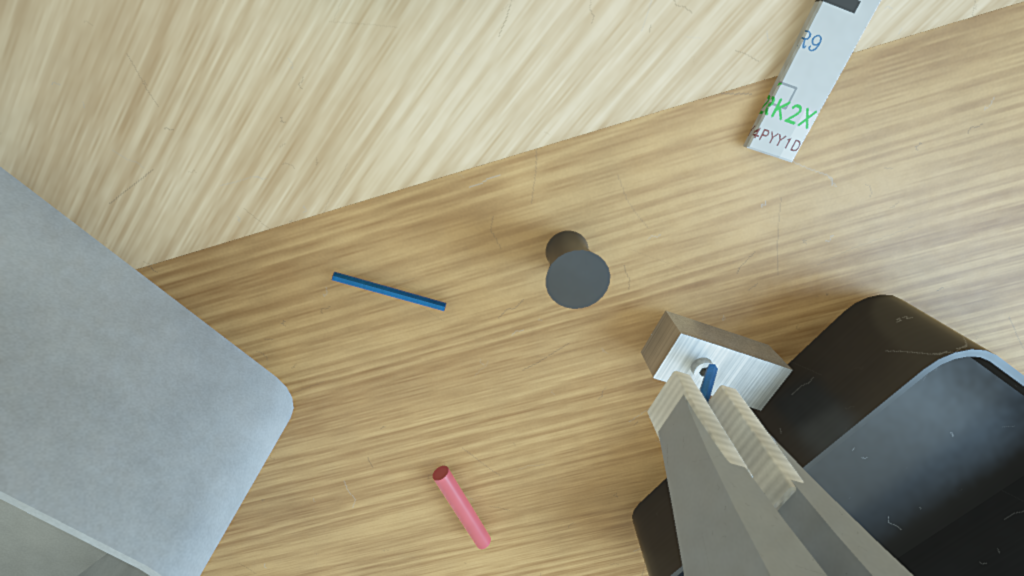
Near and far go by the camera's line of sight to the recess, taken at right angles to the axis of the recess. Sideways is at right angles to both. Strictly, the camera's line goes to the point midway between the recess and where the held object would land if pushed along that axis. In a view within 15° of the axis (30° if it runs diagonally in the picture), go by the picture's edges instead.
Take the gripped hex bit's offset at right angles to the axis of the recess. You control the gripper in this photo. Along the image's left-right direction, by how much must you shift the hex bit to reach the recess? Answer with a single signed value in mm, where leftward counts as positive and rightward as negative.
+3 mm
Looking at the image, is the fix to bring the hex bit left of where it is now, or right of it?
The fix is to bring it left.
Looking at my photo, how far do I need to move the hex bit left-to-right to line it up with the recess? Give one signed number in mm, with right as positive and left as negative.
-3 mm
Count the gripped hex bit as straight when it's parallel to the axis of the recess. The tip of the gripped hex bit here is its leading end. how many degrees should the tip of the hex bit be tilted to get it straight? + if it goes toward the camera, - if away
+27.5°
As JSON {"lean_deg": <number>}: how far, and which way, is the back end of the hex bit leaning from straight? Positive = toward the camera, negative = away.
{"lean_deg": 27.5}
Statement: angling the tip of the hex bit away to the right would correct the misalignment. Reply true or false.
false
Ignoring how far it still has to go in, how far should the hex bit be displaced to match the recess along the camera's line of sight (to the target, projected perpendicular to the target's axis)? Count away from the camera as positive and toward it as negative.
+2 mm
